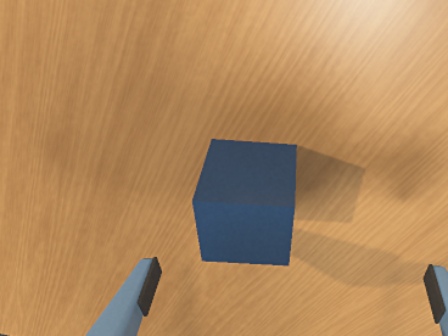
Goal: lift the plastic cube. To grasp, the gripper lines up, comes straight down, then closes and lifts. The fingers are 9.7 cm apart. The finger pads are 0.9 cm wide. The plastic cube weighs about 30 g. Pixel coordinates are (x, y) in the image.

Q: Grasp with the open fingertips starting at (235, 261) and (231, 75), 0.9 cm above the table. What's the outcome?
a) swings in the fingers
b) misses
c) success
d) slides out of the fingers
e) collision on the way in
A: c
